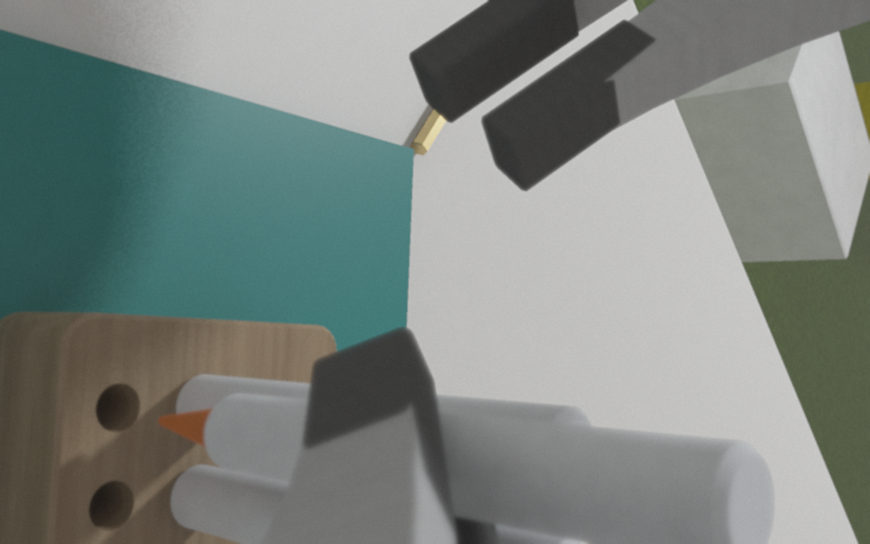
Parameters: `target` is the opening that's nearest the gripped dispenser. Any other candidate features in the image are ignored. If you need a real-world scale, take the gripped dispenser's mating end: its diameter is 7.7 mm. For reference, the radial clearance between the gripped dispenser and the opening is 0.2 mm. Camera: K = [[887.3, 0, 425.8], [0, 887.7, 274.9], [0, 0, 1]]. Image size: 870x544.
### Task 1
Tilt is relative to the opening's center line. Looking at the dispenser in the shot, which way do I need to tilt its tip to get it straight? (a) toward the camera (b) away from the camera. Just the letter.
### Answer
a
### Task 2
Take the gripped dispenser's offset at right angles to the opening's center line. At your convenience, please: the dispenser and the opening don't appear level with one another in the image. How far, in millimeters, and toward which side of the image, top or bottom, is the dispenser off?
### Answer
Toward the bottom, 1.0 mm
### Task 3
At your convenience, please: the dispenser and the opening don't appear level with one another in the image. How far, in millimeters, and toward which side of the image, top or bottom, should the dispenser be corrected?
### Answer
Toward the top, 1.0 mm
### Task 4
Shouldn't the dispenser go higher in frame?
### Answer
Yes
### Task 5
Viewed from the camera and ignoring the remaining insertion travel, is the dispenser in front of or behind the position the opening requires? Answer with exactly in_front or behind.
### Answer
behind
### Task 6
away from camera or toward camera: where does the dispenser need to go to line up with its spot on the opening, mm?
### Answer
toward camera, 3.3 mm
